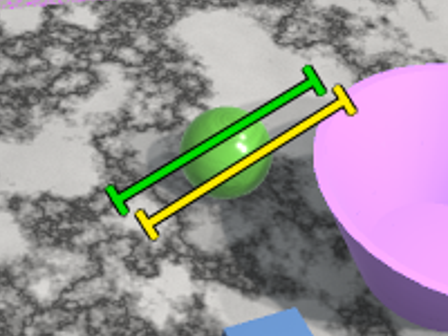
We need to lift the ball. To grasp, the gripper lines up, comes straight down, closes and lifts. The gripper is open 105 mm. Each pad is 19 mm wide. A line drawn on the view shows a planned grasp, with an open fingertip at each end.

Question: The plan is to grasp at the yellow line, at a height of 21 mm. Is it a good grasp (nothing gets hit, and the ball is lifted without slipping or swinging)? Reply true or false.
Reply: true
